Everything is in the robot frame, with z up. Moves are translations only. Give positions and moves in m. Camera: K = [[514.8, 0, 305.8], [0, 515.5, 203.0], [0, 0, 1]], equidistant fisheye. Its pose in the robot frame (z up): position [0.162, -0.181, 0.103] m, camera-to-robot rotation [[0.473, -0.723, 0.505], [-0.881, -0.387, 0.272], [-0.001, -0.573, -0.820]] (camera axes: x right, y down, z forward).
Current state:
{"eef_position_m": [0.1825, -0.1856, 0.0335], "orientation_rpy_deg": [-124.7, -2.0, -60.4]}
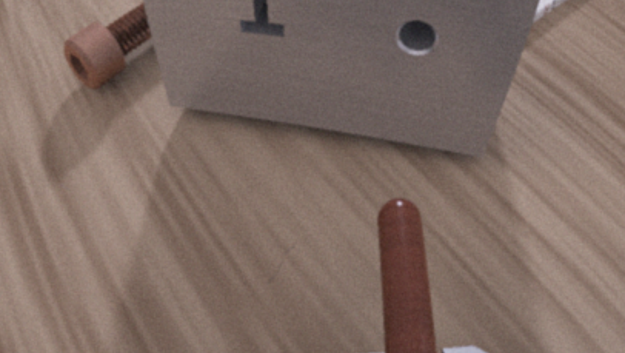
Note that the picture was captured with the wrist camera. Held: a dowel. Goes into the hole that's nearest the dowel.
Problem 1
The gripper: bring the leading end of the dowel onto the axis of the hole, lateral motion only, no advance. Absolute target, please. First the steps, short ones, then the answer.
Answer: Now at [0.1825, -0.1856, 0.0335]
Move by [-0.0001, 0.0005, 0.0050]
x: 0.1825 - 0.0001 = 0.1824
y: -0.1856 + 0.0005 = -0.1851
z: 0.0335 + 0.0050 = 0.0385
Final answer: [0.1824, -0.1851, 0.0385]
